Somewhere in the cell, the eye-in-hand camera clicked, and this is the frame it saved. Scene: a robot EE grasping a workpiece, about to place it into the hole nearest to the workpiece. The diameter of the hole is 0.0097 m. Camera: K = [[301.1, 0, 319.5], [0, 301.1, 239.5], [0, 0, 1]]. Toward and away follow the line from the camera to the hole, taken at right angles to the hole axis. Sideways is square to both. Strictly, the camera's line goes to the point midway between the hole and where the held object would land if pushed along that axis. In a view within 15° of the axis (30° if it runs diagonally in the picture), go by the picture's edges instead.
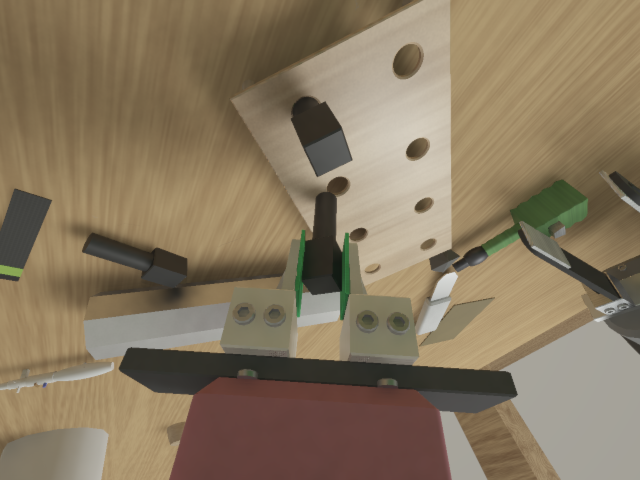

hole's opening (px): (338, 186)
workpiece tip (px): (326, 199)
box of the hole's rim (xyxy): [327, 177, 349, 195]
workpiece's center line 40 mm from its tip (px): (321, 279)
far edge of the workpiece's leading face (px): (329, 207)
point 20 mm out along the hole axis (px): (353, 218)
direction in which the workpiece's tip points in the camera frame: [0.05, -0.78, 0.63]
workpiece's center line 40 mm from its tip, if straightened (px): (357, 273)
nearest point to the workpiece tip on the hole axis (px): (339, 189)
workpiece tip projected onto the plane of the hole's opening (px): (325, 197)

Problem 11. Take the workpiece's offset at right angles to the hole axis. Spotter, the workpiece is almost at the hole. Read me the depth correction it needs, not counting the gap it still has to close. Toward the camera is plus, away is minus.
+2.3 mm

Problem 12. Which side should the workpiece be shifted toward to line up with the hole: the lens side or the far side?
the lens side

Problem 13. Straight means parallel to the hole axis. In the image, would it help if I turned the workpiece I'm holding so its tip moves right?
No
